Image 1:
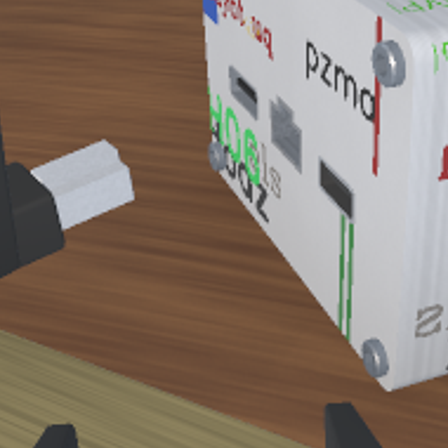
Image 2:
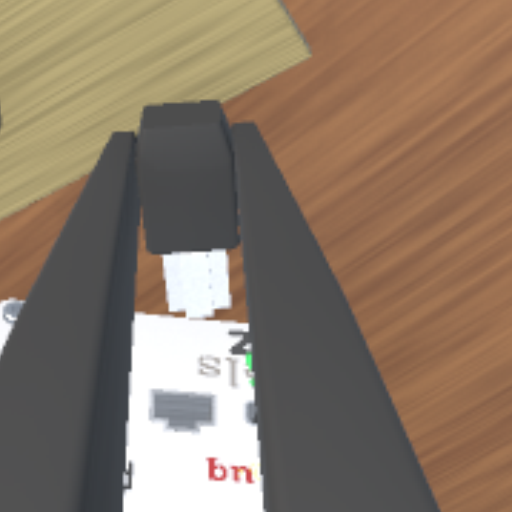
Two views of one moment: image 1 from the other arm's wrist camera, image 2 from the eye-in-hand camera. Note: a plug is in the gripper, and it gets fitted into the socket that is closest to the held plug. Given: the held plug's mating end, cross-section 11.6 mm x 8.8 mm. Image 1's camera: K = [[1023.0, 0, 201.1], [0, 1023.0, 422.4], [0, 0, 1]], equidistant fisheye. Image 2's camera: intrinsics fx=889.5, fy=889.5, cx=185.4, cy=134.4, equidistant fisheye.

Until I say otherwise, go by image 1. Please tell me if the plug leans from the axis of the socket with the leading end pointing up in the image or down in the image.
Up
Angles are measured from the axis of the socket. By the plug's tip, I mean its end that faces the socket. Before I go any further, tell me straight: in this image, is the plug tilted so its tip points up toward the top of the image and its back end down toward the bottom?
Yes
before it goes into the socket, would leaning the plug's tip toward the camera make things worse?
no
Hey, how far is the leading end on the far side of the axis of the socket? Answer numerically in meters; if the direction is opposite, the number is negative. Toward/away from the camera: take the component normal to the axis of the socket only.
-0.001
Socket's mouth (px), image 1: (285, 136)
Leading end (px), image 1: (117, 170)
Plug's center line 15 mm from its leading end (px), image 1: (41, 202)
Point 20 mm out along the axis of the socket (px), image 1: (184, 158)
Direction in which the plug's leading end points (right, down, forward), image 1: [0.85, -0.44, 0.29]
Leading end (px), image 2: (199, 299)
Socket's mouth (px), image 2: (182, 407)
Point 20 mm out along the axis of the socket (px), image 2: (193, 343)
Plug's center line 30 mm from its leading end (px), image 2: (186, 164)
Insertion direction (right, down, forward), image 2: [-0.11, 0.85, 0.52]
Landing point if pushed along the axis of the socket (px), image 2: (181, 410)
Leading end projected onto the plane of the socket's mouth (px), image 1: (286, 132)
